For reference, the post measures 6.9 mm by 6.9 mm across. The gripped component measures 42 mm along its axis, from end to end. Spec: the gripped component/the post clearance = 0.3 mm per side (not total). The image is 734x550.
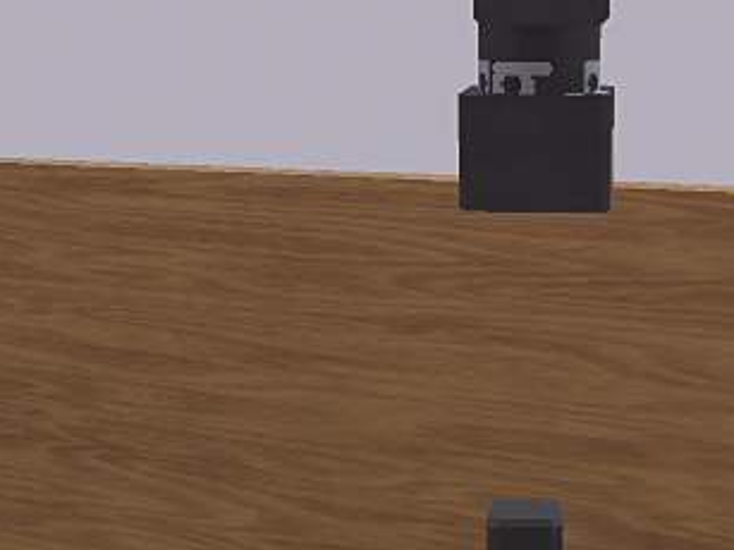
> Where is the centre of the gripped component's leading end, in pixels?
x=538, y=202
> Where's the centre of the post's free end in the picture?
x=524, y=508
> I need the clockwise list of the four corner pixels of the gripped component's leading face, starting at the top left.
x=473, y=192, x=612, y=193, x=610, y=214, x=458, y=212
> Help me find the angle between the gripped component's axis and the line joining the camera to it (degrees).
82.1
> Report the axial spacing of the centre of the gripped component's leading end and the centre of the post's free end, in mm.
26.8
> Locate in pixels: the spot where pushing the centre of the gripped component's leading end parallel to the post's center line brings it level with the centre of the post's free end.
x=537, y=499
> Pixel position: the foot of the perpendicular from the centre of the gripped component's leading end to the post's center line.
x=524, y=206
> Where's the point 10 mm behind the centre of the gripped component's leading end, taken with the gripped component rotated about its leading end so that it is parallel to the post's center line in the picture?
x=539, y=81
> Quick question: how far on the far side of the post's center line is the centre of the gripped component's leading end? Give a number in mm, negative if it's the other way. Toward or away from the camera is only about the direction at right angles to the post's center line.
+2.4
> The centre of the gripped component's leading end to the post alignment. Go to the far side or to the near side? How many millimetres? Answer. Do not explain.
2.4 mm to the near side
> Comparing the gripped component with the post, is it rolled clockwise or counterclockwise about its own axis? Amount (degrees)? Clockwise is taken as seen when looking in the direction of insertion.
4.2° clockwise
